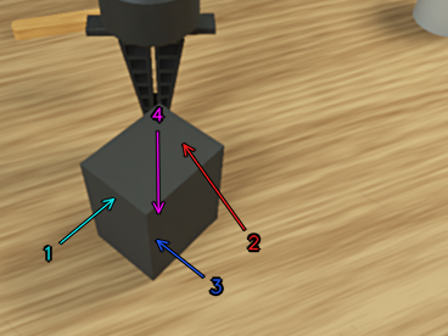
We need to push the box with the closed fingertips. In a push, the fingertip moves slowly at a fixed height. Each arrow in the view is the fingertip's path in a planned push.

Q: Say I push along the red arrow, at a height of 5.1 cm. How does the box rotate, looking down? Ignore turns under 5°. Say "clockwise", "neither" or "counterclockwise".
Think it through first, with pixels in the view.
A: The push goes from (244, 229) to (184, 144).
In the view, it goes mostly up.
The center of mass is at (156, 193). Projected to the push's height, it's at (155, 186).
The push's line passes right of the center of mass.
Pushing up, right of the center of mass, turns it counterclockwise.
Answer: counterclockwise
